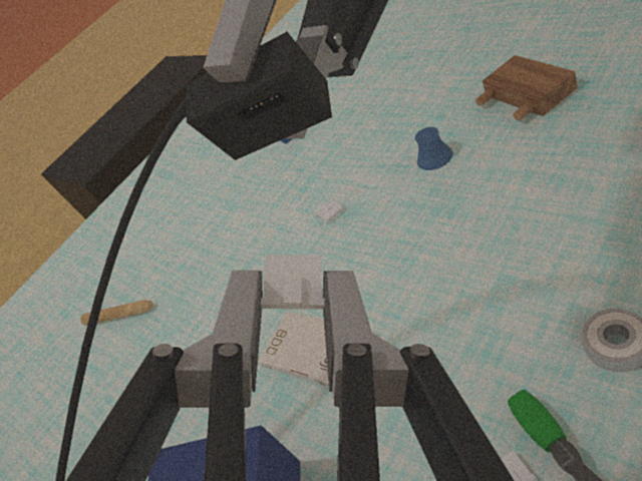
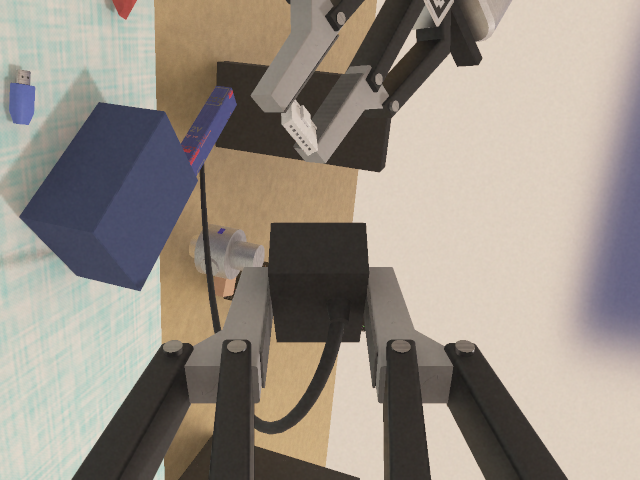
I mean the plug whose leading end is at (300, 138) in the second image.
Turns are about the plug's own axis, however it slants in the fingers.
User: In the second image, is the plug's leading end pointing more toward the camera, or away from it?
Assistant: toward
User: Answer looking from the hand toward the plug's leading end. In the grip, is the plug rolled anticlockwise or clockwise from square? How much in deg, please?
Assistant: 0°
